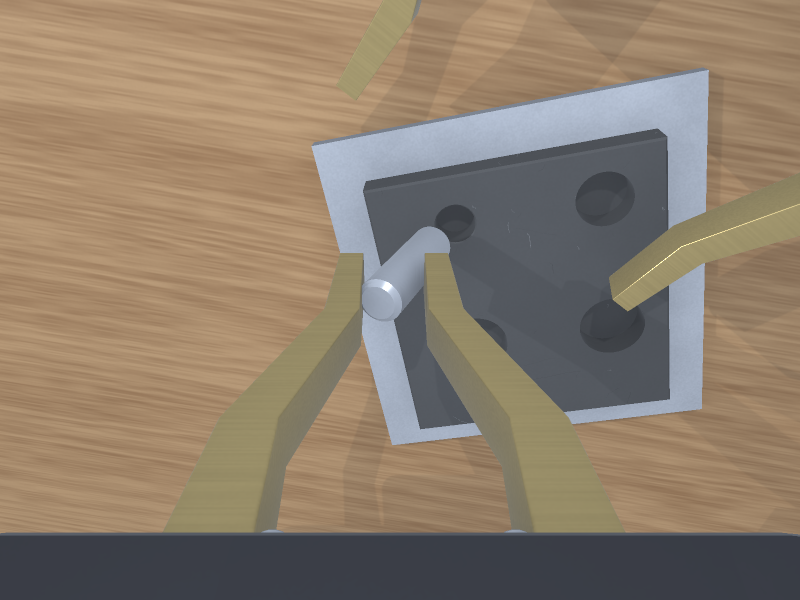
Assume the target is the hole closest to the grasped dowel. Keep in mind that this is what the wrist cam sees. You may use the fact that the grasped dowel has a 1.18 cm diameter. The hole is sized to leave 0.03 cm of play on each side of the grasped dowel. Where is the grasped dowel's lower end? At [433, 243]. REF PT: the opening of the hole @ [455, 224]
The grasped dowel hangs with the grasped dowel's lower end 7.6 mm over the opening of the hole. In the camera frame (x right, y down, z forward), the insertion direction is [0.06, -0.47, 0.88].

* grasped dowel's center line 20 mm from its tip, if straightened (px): [432, 273]
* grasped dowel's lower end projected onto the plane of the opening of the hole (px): [433, 233]
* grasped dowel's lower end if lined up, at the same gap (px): [456, 234]
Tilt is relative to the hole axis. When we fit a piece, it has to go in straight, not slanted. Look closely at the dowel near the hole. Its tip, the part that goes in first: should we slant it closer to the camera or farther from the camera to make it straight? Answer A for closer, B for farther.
A
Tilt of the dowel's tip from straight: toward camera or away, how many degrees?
Away, 2.4°
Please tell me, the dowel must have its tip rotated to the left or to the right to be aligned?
To the left.
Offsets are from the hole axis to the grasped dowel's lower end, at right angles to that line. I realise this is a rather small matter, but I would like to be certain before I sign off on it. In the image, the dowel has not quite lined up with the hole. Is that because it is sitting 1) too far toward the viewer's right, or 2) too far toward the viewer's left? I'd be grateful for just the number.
2
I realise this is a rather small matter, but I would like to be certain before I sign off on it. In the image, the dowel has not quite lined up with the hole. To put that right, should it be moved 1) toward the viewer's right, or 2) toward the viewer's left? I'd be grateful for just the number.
1
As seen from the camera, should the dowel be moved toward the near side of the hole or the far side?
near
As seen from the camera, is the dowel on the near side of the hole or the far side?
far
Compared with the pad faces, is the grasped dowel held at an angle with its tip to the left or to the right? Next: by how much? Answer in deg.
22.7° right
